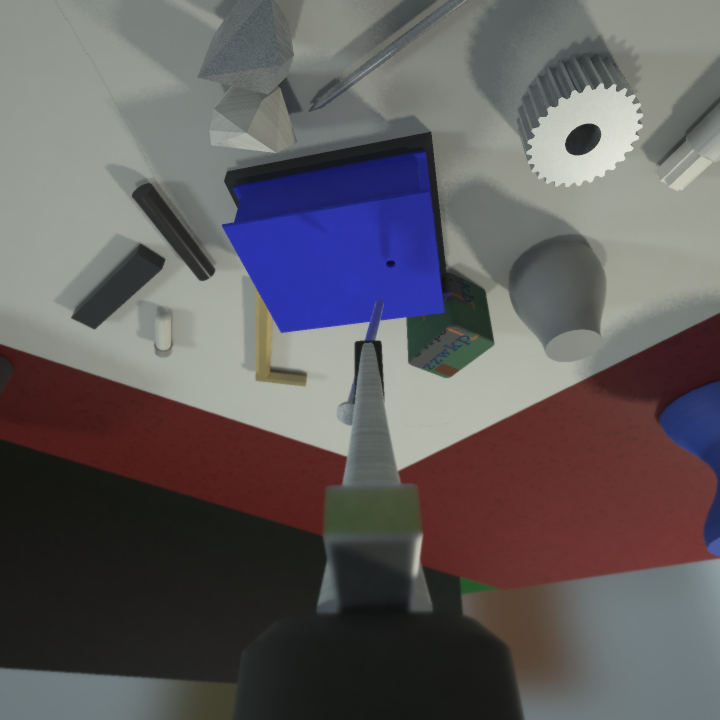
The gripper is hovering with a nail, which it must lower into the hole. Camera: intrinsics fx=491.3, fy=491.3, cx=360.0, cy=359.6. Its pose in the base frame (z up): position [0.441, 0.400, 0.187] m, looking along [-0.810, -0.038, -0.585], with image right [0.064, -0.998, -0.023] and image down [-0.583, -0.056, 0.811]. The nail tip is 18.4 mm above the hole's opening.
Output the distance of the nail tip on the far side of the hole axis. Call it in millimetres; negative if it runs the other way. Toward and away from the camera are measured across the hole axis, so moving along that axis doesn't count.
1.0
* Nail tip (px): (381, 297)
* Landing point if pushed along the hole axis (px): (381, 265)
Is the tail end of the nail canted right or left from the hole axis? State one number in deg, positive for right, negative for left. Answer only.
-7
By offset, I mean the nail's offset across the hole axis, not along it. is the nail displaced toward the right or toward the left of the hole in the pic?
toward the left
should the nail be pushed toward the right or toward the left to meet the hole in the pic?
toward the right
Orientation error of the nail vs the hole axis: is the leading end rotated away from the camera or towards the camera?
Away
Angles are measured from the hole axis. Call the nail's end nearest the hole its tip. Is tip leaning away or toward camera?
away
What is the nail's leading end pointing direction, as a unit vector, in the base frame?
[-0.33, -0.15, -0.93]
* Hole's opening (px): (390, 264)
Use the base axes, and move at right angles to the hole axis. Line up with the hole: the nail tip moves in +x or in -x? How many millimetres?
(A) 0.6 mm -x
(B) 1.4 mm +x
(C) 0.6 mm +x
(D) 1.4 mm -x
B
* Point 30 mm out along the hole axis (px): (391, 318)
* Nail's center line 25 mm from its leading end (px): (372, 329)
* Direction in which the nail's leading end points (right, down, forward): [0.16, -0.56, 0.82]
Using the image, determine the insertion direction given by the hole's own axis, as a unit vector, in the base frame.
[0.00, 0.00, -1.00]
